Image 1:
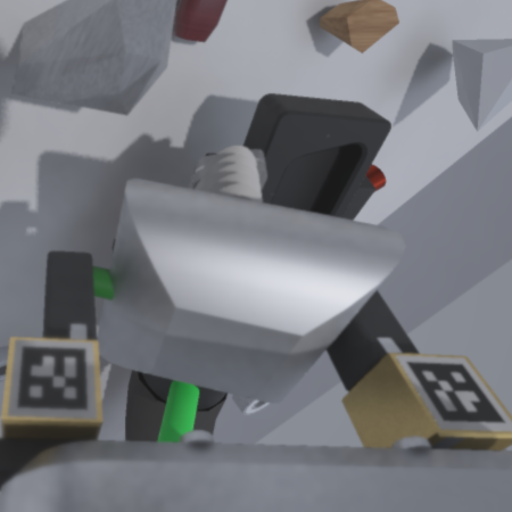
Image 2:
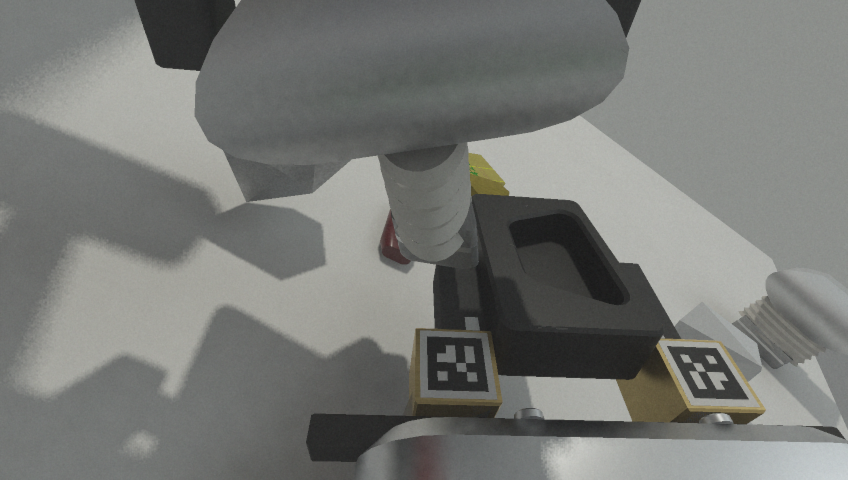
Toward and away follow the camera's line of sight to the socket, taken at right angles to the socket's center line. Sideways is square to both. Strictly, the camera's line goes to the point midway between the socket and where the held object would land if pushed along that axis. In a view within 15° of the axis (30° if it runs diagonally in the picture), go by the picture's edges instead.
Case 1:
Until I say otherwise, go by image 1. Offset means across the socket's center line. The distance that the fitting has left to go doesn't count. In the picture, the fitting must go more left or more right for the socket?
More right
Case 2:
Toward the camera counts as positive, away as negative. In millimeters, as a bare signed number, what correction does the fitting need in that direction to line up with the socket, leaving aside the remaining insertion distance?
-26
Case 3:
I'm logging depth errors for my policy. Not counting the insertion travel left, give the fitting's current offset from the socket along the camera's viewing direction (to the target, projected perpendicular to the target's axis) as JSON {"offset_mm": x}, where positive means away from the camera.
{"offset_mm": -26}
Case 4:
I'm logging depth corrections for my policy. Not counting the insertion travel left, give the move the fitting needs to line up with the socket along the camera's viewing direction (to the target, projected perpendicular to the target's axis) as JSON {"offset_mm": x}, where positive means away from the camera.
{"offset_mm": 26}
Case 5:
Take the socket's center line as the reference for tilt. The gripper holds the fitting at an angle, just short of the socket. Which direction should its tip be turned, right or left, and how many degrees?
Left, 14 degrees
